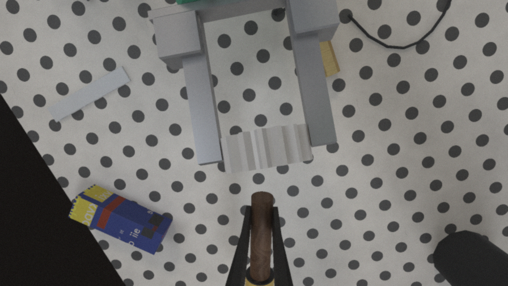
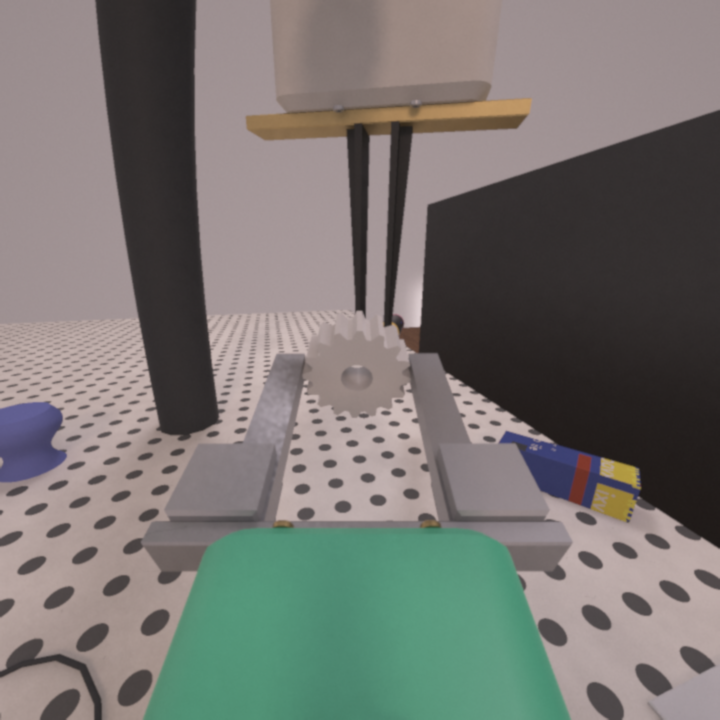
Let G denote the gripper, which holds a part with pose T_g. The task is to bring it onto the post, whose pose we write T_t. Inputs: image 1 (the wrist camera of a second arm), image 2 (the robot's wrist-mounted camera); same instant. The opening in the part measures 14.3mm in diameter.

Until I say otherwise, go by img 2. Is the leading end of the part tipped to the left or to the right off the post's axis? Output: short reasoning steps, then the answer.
Leading end at (356, 355)
10 mm back along its center line: (356, 367)
If it were straight, that would be at (352, 360)
The difference has a component of 3.8 px to the right
At about 2.1 px/mm, that's 3.8 / 2.1 = 1.8 mm
Its tail end leans asin(1.8 / 10) = 10° that way, so its leading end points to the left
Answer: Left
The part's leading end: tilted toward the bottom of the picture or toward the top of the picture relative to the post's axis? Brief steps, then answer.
Leading end at (356, 355)
10 mm back along its center line: (356, 367)
If it were straight, that would be at (352, 360)
The difference has a component of 7.5 px toward the bottom of the picture
At about 2.08 px/mm, that's 7.5 / 2.08 = 3.6 mm
Its tail end leans asin(3.6 / 10) = 21° that way, so its leading end points toward the top of the picture
Answer: Up
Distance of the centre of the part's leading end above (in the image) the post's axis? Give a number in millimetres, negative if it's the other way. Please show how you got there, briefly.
Leading end at (356, 355), post at (369, 355)
Gap along the axis ≈ 21.2 mm
Pushed straight on, it lands at (364, 348)
Its miss has a component of 7.0 px toward the top of the picture
Scale that way ≈ 1.76 px/mm
Offset = 7.0 / 1.76 = 4.0 mm
Answer: 4.0
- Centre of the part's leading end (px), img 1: (269, 166)
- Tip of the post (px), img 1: (262, 196)
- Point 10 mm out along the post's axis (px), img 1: (262, 181)
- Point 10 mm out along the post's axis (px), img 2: (366, 359)
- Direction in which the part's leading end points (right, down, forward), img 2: [0.00, -0.56, 0.83]
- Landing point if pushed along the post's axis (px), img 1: (267, 200)
